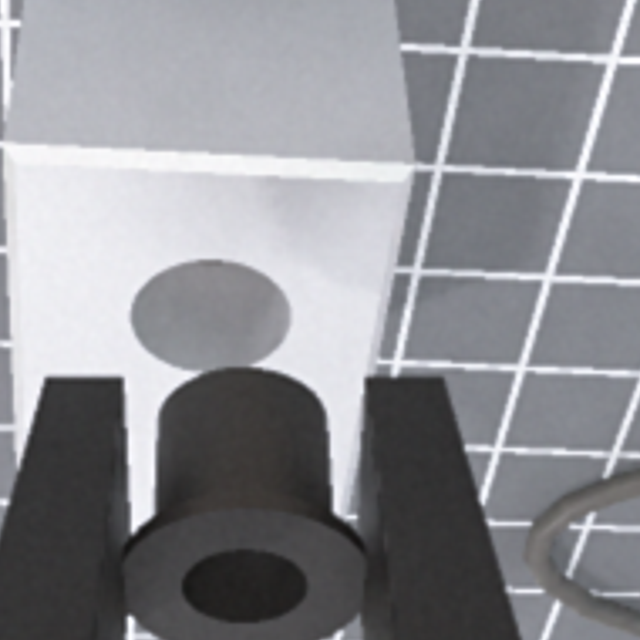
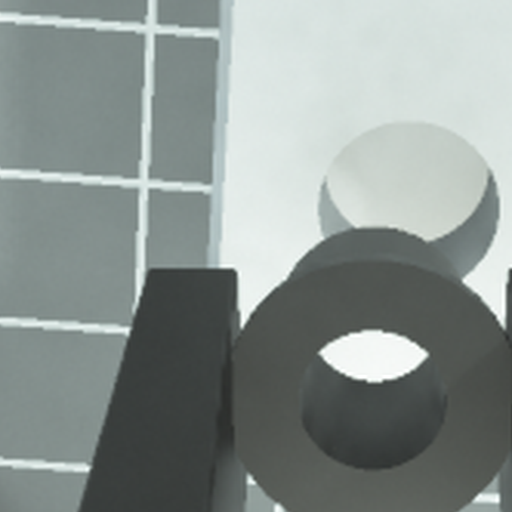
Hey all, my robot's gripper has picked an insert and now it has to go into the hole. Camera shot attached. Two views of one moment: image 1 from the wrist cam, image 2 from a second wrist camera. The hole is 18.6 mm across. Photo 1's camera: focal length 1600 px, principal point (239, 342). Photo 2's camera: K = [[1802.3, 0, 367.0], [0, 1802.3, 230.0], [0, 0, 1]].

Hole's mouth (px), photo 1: (210, 318)
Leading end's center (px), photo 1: (242, 425)
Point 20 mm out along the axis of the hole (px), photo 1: (209, 451)
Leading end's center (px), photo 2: (374, 319)
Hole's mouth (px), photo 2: (409, 209)
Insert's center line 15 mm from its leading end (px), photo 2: (373, 377)
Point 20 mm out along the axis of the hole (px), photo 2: (412, 268)
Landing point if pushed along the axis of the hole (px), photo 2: (375, 254)
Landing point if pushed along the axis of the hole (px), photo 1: (240, 288)

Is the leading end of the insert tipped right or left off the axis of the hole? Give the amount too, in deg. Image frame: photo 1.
0°

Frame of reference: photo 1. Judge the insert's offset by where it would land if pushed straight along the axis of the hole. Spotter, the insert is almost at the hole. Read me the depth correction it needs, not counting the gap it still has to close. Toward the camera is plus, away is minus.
-4.8 mm

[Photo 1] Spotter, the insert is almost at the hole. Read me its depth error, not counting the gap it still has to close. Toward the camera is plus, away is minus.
+4.8 mm
